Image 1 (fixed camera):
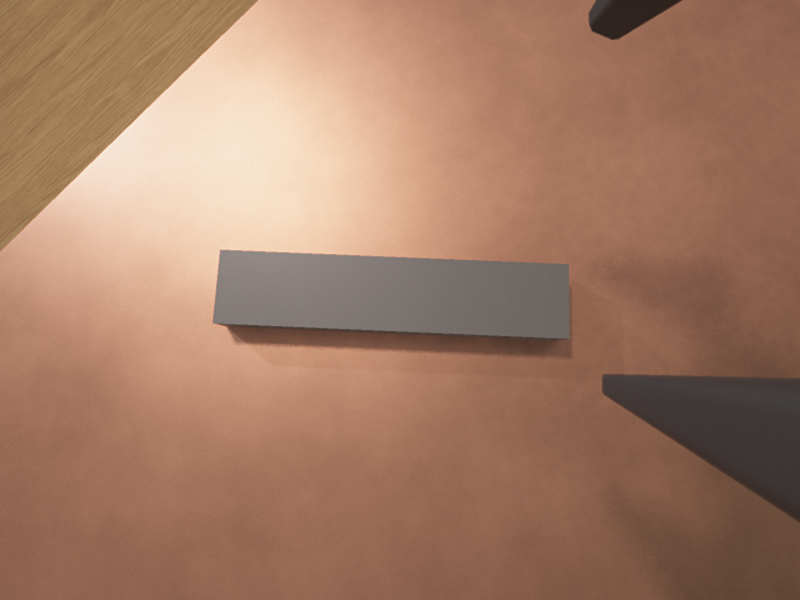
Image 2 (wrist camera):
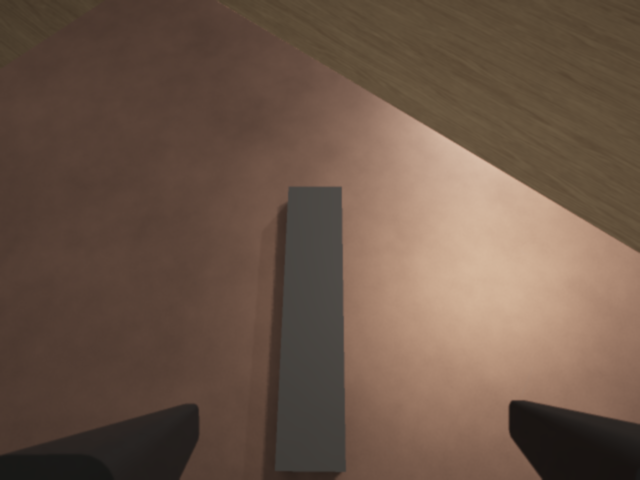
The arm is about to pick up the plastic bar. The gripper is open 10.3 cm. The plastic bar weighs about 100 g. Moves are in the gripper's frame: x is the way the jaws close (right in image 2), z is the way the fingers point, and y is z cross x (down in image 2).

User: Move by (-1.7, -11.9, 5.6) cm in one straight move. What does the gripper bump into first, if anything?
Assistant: Nothing
